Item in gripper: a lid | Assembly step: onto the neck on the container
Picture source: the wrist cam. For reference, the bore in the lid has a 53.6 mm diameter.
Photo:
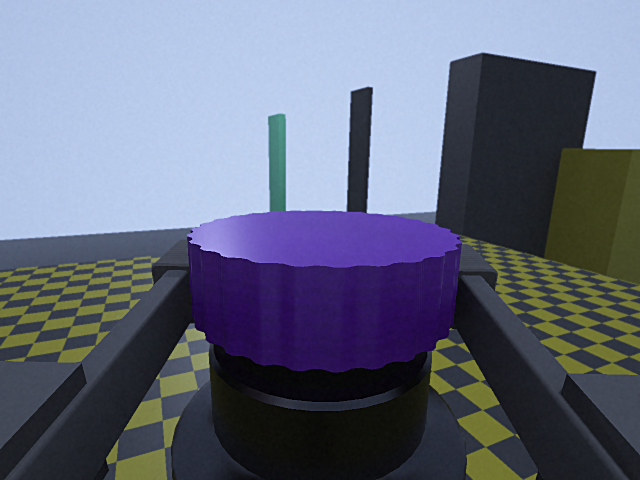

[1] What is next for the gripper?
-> It's lined up and straight, so slide it straight on.
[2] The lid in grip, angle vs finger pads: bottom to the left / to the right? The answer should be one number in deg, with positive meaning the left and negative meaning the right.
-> 0
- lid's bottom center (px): [322, 302]
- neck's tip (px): [320, 334]
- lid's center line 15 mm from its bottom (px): [323, 240]
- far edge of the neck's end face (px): [321, 295]
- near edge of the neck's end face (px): [318, 401]
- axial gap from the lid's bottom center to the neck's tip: 9 mm
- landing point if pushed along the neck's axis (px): [321, 335]
